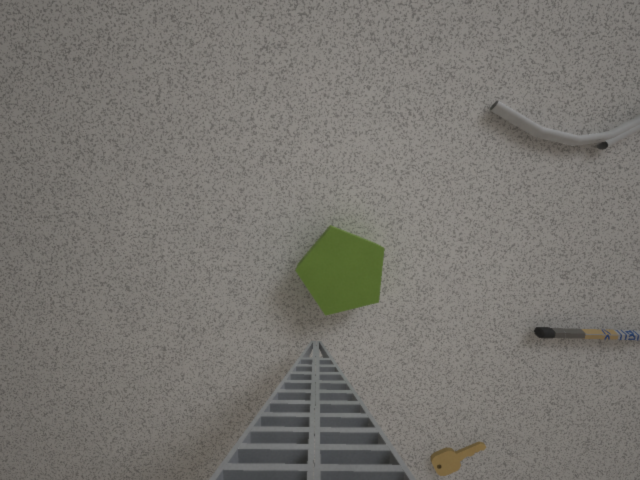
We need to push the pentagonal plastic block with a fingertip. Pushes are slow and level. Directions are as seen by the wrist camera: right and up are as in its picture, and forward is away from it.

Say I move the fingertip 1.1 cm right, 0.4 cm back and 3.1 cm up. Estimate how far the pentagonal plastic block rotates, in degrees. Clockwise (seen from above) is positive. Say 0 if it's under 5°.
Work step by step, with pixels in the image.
The push goes from (316, 343) to (331, 300).
In the image, it goes mostly up.
The center of mass is at (341, 269).
The push's line passes through the center of mass.
Pushing up, through the center of mass, slides it with almost no turn.
Answer: 0
